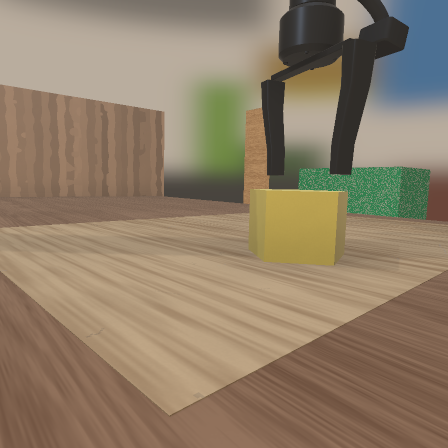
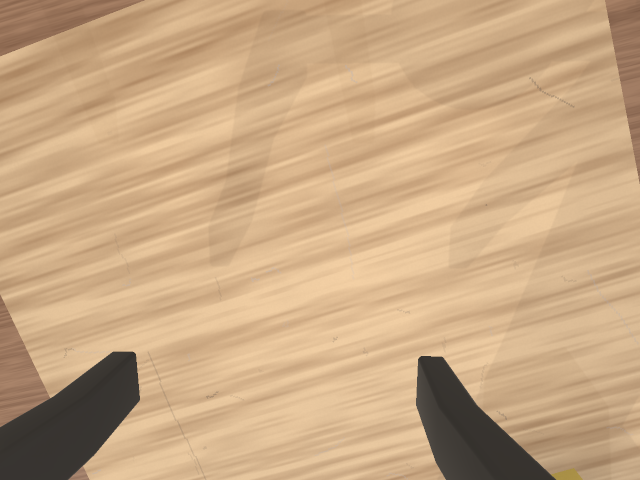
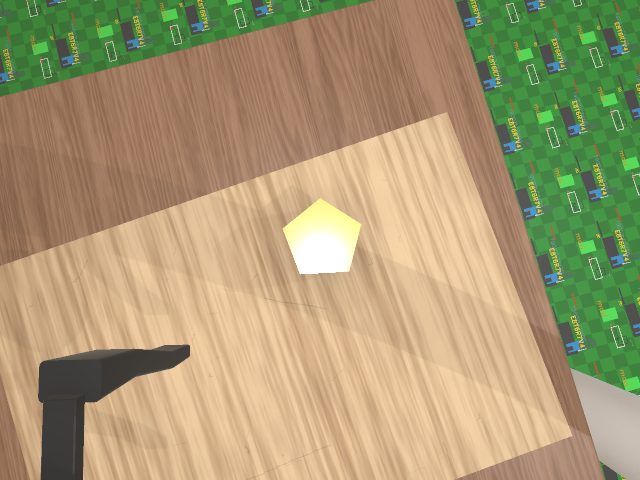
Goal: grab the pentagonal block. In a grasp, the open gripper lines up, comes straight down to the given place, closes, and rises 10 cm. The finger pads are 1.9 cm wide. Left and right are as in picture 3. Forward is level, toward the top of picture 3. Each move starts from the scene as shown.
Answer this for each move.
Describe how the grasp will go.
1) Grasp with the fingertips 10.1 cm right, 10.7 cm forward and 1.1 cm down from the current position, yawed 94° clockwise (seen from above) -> The fingers miss it, and close on air.
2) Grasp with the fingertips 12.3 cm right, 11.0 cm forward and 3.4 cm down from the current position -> It slips out as the fingers close.
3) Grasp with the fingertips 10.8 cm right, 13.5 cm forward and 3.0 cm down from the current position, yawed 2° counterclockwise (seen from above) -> It's held firmly, and lifts cleanly.
